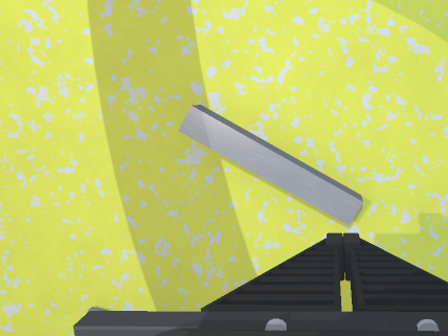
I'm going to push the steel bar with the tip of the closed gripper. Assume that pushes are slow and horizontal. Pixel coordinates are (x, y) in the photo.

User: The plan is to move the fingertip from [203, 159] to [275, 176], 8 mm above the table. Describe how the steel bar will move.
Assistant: It slides along with almost no turn.
